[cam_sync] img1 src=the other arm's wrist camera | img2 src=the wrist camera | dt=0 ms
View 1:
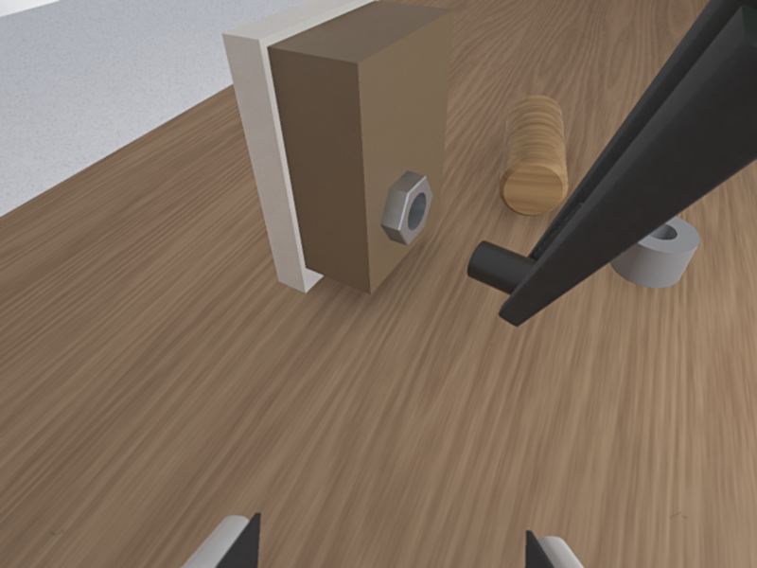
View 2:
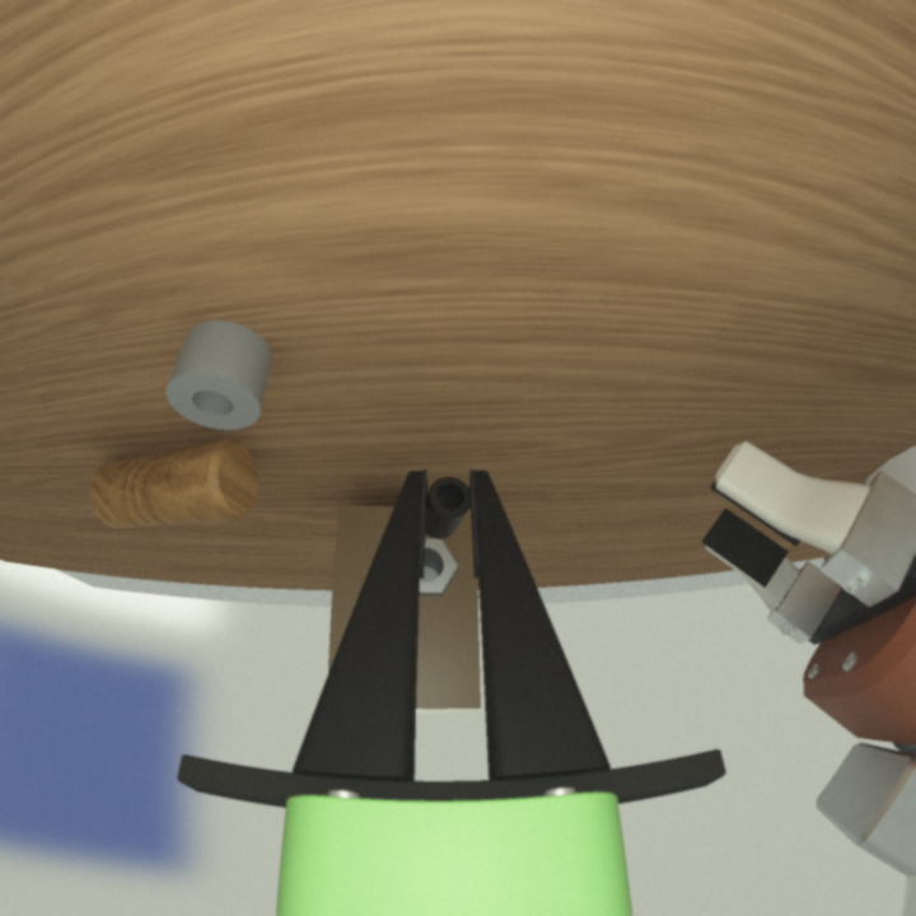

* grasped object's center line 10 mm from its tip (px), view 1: [508, 271]
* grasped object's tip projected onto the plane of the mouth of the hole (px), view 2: [435, 543]
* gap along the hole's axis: 2.22 cm
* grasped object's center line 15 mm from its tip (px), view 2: [447, 501]

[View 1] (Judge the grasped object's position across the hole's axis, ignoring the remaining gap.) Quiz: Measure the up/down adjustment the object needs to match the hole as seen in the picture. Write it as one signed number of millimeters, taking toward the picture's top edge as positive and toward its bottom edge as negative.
+7.9 mm
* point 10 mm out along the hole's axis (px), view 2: [426, 556]
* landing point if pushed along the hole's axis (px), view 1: [411, 236]
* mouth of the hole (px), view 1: [417, 211]

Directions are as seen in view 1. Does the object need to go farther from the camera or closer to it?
Closer to the camera, by 2.2 mm.
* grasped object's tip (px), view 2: [438, 520]

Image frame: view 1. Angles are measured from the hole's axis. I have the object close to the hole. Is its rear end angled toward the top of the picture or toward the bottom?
Bottom

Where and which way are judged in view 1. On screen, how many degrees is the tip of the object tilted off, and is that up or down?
3.9°, up
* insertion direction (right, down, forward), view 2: [-0.09, 0.47, 0.88]
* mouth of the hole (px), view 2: [425, 564]
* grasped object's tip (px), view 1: [477, 258]
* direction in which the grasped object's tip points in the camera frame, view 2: [-0.20, 0.46, 0.86]

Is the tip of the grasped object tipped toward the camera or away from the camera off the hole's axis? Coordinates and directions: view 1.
away
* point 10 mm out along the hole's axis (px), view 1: [446, 220]

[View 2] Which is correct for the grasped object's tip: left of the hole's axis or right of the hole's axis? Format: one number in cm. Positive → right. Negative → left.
+0.24

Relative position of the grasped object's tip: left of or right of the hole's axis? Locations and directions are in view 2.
right
